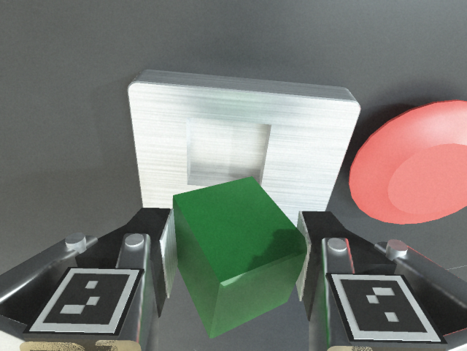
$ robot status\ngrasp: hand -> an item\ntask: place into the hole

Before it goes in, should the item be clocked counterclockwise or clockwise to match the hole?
counterclockwise
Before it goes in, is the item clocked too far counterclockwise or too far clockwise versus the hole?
clockwise
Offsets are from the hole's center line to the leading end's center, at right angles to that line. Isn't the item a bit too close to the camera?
No
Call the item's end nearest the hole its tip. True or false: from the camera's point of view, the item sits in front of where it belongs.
False
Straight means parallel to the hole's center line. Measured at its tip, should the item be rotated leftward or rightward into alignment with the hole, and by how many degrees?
Rightward, 31°
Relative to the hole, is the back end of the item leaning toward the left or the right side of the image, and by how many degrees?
Toward the right side, 31 degrees
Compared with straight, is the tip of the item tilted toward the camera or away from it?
The tip is tilted 2° toward the camera.
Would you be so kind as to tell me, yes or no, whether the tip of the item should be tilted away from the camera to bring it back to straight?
Yes
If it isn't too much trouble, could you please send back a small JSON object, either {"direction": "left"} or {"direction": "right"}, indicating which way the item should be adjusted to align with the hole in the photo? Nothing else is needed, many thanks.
{"direction": "right"}
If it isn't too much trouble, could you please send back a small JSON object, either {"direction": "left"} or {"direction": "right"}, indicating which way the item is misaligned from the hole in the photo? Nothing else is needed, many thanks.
{"direction": "left"}
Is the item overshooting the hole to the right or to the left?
left
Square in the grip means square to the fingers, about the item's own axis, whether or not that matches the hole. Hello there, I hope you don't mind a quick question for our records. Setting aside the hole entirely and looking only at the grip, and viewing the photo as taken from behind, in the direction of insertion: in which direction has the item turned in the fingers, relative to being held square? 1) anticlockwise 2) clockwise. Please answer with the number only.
2
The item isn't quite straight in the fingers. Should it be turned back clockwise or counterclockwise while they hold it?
It should be turned back counterclockwise, 8 degrees.
